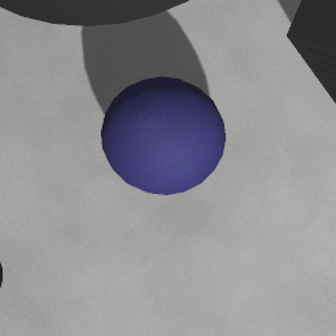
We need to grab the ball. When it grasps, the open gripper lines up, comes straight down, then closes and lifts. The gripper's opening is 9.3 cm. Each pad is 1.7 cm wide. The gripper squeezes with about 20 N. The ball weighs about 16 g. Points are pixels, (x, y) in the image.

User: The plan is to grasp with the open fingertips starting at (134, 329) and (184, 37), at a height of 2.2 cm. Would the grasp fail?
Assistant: No.
